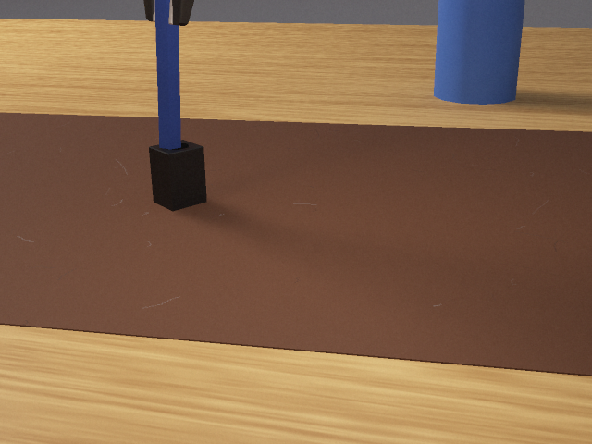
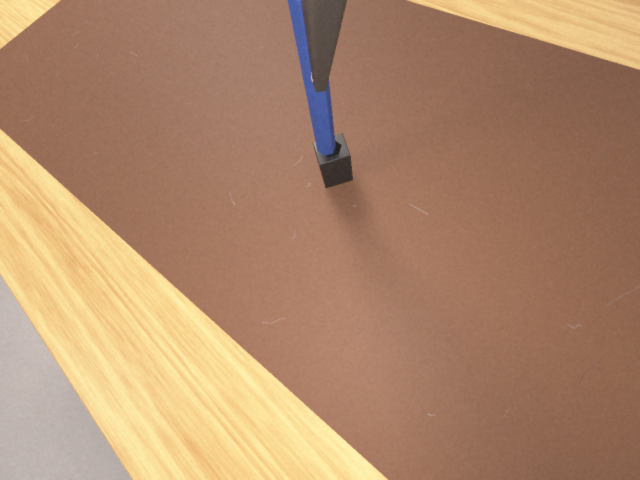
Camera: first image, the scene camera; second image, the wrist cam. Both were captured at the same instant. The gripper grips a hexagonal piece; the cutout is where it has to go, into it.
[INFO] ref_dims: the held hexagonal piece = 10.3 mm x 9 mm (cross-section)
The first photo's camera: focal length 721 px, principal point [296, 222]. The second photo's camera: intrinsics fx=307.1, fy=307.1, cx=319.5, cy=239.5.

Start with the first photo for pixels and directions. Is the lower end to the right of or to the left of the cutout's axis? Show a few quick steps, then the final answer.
Lower end at [170, 146], cutout at [176, 146]
Gap along the axis ≈ 0.4 mm
Pushed straight in, it lands at [170, 146]
Its miss has a component of 5.9 px left
Scale that way ≈ 2.4 px/mm
Offset = 5.9 / 2.4 = 2.5 mm
Answer: left
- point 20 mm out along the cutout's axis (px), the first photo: [172, 99]
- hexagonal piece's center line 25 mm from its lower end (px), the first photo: [168, 86]
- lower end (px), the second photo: [326, 147]
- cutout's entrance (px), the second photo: [331, 148]
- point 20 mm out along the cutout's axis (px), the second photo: [326, 121]
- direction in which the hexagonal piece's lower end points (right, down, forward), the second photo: [0.11, 0.33, 0.94]
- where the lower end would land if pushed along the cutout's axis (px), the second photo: [326, 148]
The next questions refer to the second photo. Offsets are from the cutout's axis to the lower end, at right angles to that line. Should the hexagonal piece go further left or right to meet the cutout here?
right
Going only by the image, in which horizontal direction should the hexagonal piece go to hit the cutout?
Rightward
